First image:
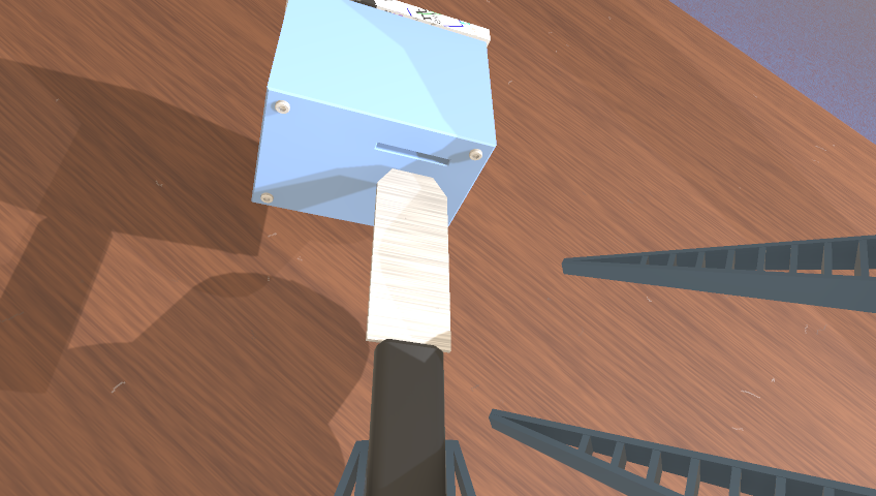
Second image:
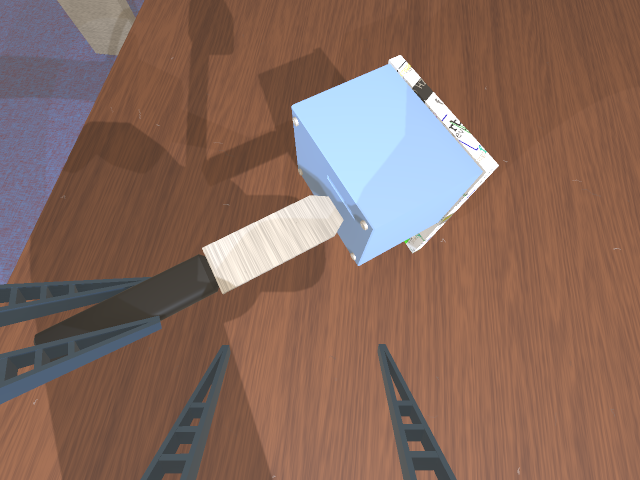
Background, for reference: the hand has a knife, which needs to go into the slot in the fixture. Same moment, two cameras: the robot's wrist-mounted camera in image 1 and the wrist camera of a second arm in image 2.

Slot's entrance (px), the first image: (413, 154)
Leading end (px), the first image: (412, 173)
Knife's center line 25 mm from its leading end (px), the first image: (411, 230)
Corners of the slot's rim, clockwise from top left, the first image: (377, 143), (450, 160), (447, 165), (375, 148)
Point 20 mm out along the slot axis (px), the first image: (412, 198)
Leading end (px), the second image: (336, 208)
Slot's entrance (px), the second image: (340, 197)
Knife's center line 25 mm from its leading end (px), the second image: (291, 230)
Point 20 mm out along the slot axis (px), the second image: (304, 215)
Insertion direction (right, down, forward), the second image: [0.87, -0.45, 0.18]
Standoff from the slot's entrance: 3.4 mm
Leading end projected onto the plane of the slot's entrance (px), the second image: (341, 205)
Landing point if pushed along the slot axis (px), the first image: (412, 166)

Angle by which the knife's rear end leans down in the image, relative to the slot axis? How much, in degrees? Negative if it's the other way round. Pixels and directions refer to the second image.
0

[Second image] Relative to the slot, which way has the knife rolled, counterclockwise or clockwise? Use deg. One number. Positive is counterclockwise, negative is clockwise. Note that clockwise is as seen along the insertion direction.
0

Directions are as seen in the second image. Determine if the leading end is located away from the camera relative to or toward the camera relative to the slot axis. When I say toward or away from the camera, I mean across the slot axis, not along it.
Away

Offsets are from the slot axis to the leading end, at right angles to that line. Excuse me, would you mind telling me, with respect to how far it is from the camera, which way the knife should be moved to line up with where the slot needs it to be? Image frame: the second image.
Nearer the camera

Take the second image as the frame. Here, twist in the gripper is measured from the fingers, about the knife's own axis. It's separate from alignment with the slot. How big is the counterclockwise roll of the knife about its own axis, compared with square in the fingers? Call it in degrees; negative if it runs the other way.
-18

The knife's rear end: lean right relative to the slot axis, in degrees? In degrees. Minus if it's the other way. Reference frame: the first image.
0
